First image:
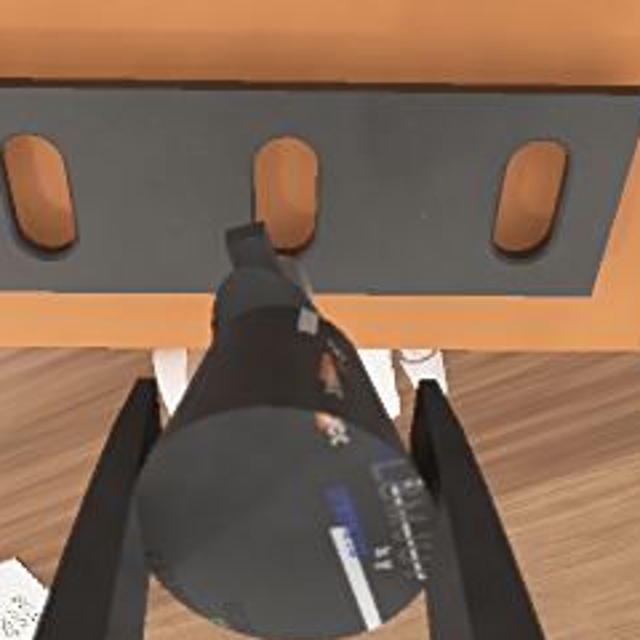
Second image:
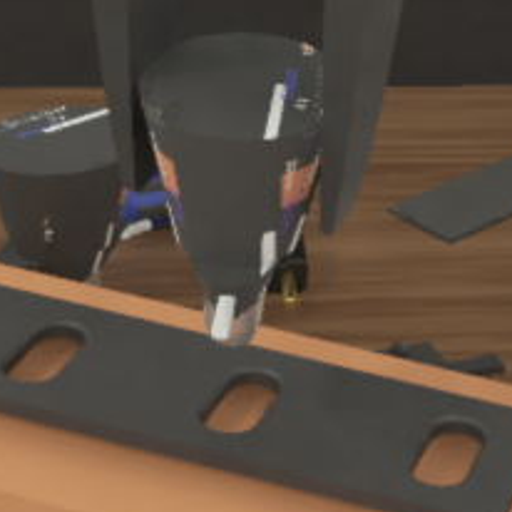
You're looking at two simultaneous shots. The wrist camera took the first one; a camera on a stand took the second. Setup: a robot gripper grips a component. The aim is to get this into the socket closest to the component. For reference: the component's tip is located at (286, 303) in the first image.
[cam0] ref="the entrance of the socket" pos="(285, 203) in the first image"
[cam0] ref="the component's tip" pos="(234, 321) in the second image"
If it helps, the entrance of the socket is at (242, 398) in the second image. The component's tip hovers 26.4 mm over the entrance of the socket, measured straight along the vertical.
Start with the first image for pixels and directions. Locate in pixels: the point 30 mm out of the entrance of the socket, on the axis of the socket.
(286, 283)

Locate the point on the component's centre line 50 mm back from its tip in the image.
(287, 484)

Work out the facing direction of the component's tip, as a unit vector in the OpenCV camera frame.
[-0.01, -0.71, 0.70]

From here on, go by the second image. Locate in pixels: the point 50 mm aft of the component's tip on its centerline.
(242, 132)

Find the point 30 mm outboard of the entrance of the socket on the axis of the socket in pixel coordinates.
(246, 293)

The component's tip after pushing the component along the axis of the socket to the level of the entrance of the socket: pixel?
(231, 413)

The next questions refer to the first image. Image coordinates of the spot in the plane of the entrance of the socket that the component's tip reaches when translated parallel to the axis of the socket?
(286, 232)

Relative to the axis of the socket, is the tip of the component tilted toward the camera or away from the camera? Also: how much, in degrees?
0 degrees

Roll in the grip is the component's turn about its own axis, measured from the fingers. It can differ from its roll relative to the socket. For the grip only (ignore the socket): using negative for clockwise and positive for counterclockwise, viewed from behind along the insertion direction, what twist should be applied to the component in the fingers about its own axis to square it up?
-16°

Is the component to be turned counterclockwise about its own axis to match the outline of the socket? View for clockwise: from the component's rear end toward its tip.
No

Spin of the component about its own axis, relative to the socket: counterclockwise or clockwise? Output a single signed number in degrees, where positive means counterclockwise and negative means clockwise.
16

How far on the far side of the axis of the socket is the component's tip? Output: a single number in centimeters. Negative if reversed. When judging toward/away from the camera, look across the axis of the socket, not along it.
0.74

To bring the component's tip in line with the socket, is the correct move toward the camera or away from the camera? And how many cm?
Toward, 0.74 cm

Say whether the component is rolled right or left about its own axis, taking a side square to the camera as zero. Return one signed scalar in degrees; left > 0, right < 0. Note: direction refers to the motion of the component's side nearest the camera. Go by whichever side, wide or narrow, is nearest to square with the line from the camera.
15
